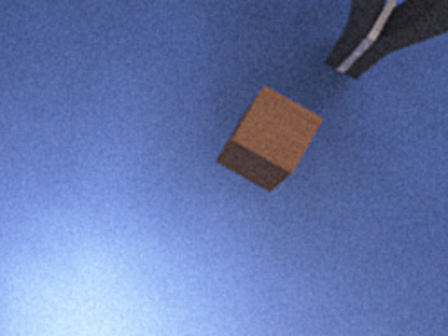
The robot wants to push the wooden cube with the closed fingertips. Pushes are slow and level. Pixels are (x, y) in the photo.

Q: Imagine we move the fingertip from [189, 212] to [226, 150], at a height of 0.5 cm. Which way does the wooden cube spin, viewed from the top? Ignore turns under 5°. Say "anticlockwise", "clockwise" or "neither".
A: clockwise
